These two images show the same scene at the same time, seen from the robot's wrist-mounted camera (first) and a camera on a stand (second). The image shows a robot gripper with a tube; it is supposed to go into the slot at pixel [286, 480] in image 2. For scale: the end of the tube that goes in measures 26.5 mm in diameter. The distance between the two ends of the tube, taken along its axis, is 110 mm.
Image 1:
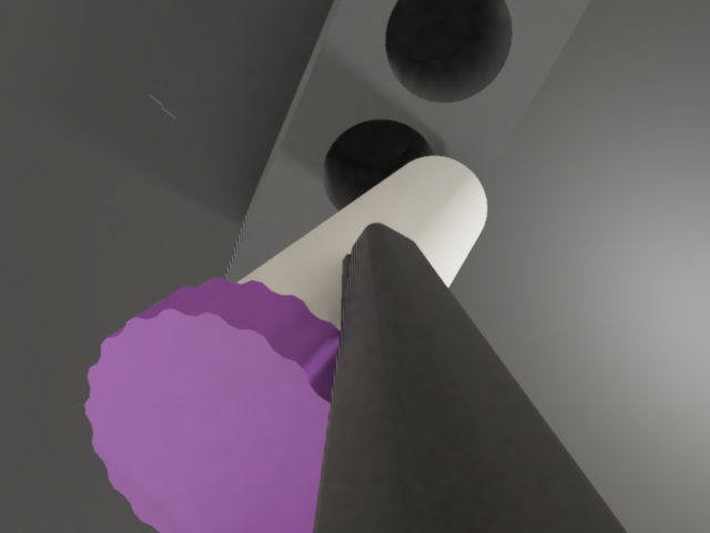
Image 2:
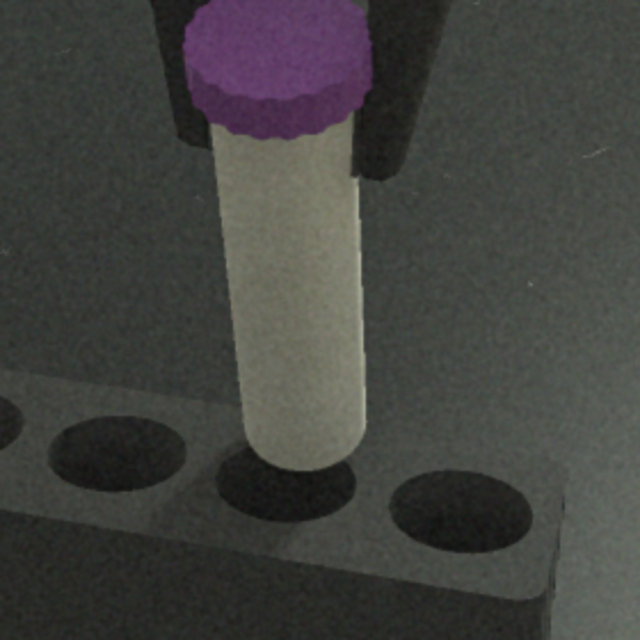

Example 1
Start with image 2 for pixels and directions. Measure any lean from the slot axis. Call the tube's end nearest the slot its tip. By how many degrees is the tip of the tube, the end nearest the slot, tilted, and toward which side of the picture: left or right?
4° to the right

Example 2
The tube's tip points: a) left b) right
b

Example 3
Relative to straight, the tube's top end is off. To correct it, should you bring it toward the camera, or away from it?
away

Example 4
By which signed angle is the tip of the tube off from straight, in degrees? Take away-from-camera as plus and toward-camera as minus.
+21°

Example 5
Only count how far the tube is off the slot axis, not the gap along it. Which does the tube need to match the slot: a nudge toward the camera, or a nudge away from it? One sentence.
It needs a nudge toward the camera.

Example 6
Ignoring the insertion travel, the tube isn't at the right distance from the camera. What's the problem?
It's too far from the camera.

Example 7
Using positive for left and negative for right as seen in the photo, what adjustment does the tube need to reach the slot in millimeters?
+4 mm
